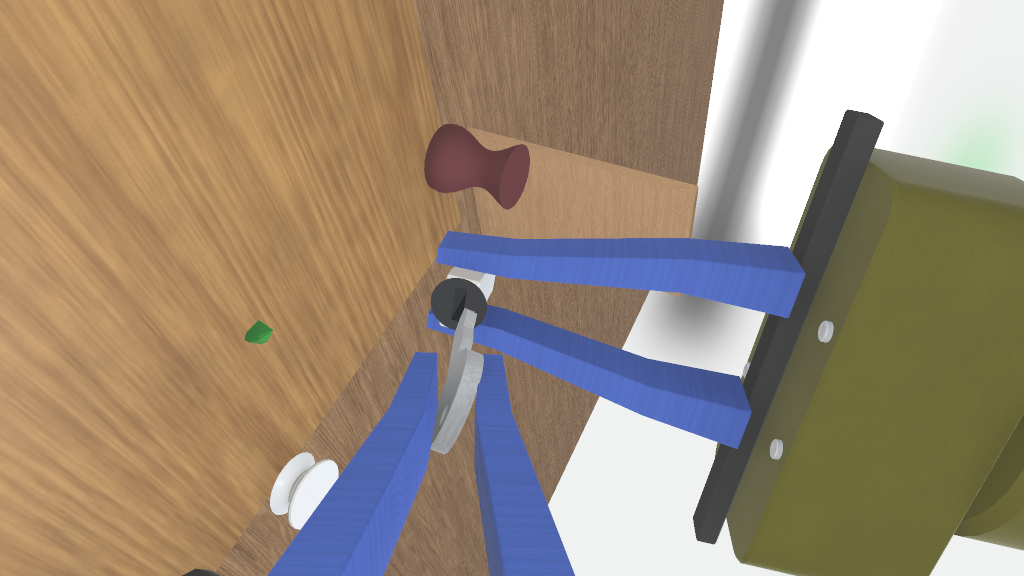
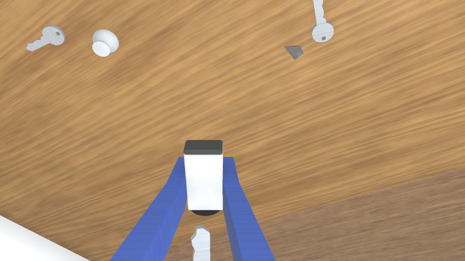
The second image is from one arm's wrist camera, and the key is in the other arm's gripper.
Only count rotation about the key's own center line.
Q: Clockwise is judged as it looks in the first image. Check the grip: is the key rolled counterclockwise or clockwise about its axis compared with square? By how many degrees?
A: 23° clockwise

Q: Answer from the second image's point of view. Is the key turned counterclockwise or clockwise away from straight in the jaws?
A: Counterclockwise
